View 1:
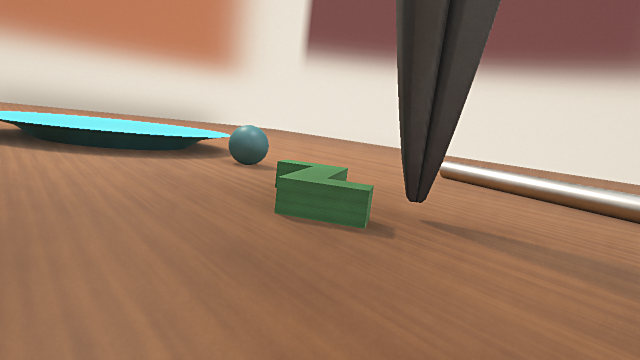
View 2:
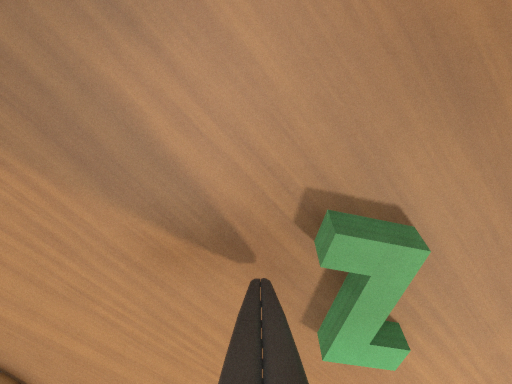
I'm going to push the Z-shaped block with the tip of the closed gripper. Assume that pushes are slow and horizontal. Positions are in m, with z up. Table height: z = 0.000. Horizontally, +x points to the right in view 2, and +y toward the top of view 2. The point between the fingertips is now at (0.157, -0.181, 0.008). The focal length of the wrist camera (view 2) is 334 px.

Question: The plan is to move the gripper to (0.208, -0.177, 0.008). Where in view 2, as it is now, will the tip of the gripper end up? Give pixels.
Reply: (383, 273)

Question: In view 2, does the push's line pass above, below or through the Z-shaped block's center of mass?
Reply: Above it

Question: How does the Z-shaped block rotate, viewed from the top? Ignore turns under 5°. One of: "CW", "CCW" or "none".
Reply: CW
